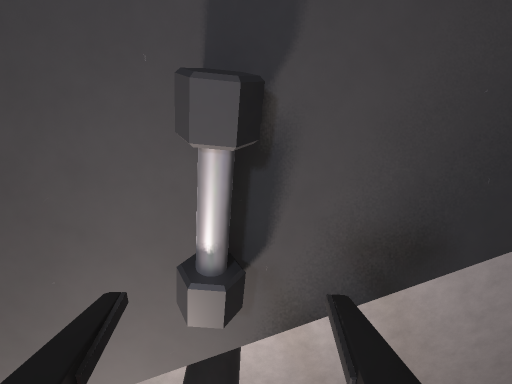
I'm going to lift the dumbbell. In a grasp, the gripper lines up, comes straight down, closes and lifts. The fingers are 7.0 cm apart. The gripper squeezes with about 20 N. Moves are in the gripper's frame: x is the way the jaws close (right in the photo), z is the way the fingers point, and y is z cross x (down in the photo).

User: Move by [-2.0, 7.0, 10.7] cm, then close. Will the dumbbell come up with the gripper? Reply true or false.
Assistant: false

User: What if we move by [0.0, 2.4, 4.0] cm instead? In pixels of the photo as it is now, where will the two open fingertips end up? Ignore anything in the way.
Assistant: [164, 277] and [304, 279]

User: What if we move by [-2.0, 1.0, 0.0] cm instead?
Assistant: [76, 318] and [267, 320]
